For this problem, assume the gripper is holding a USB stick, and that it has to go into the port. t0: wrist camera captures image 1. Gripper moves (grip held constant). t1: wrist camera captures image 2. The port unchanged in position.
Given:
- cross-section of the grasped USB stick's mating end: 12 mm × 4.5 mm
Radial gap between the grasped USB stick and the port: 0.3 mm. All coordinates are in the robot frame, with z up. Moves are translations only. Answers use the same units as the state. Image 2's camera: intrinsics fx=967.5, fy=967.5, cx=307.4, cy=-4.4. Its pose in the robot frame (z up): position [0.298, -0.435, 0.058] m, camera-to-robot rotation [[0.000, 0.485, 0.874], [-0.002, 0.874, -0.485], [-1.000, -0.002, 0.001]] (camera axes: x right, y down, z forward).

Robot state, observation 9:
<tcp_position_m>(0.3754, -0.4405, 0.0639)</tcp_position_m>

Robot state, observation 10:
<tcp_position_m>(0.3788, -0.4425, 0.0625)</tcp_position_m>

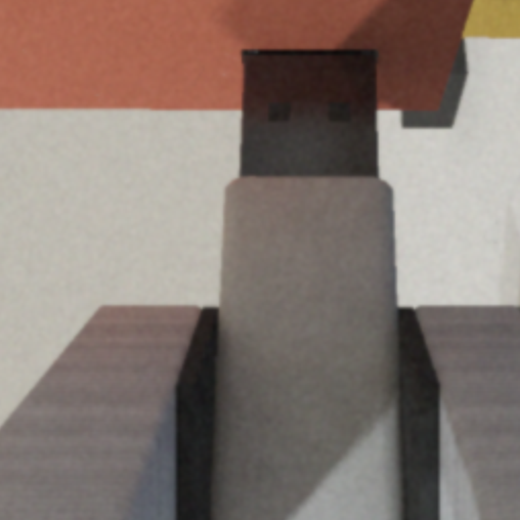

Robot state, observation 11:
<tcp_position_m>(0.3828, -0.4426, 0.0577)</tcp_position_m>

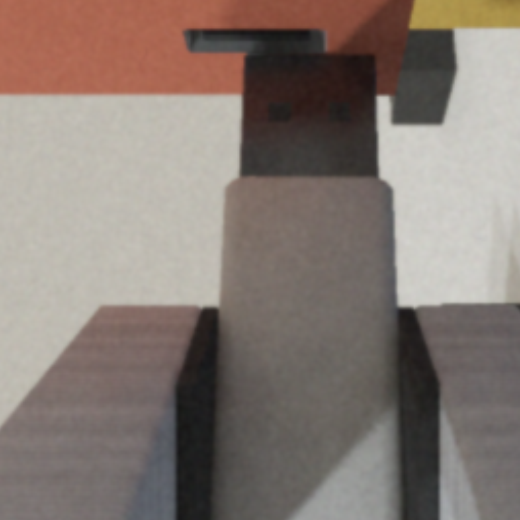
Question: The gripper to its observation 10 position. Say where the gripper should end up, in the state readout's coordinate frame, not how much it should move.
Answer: (0.3788, -0.4425, 0.0625)
